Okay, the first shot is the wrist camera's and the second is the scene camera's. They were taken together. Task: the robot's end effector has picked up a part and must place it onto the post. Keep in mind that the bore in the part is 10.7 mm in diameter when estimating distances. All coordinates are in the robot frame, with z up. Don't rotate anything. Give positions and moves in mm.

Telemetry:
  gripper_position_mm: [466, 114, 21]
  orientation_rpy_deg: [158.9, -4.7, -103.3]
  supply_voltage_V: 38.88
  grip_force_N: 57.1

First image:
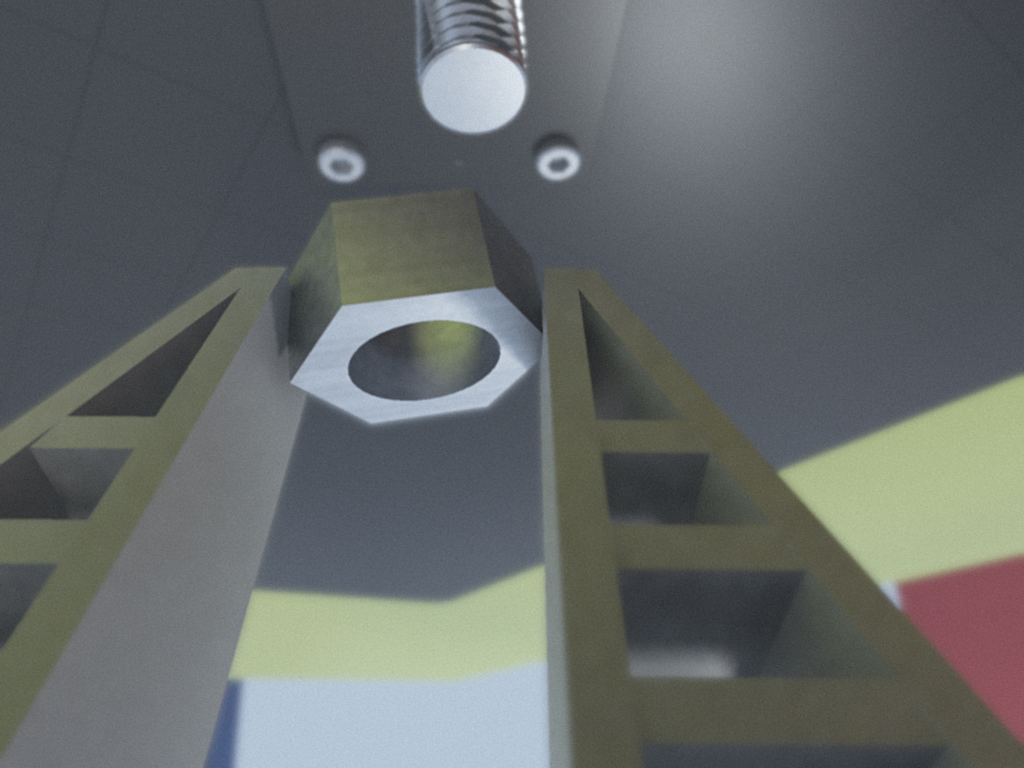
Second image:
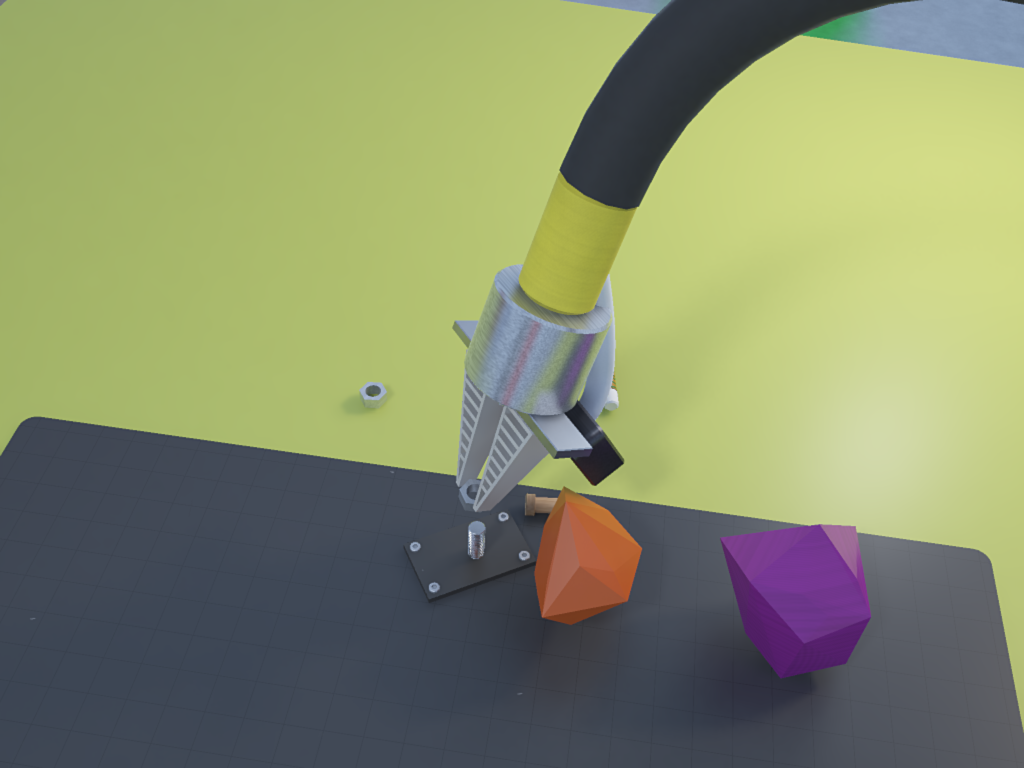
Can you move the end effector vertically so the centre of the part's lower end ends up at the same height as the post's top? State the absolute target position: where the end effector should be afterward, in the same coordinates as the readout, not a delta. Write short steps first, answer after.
Now at [466, 114, 21]
Move by [0, 0, -19]
x: 466 + 0 = 466
y: 114 + 0 = 114
z: 21 - 19 = 2
=> [466, 114, 2]

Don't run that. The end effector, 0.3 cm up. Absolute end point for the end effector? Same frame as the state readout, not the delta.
[466, 114, 24]
